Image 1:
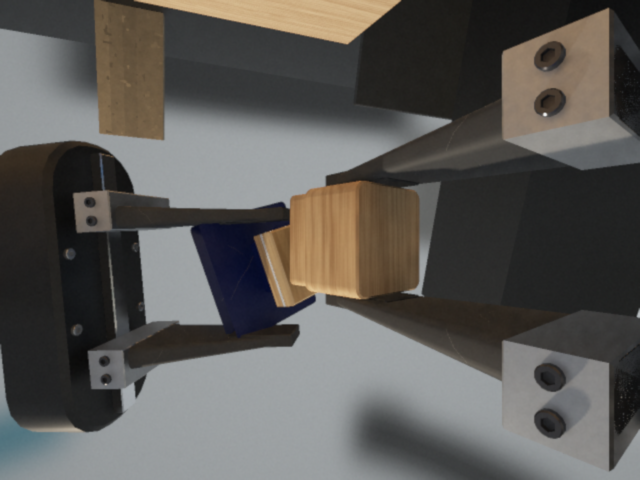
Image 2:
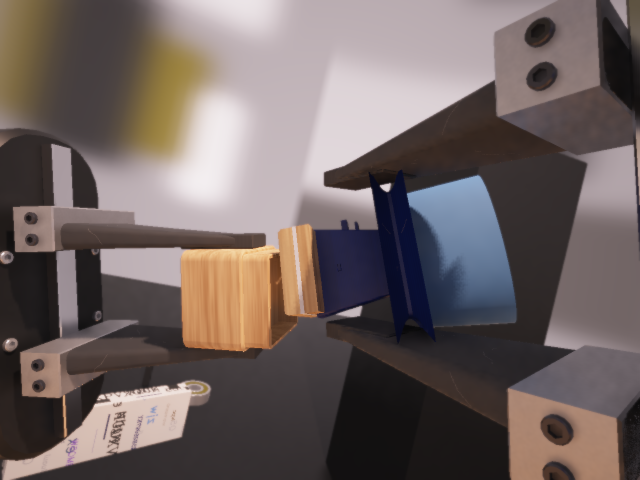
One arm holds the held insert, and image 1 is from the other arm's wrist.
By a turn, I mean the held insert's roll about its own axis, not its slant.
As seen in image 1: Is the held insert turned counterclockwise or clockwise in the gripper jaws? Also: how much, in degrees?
12° counterclockwise
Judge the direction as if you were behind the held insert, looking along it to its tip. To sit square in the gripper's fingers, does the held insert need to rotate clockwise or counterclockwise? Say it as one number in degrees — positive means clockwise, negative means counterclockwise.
-12
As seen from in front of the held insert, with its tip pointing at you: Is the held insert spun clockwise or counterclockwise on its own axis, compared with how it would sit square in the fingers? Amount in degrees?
12° counterclockwise
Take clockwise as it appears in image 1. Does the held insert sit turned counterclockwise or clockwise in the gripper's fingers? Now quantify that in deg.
12° counterclockwise
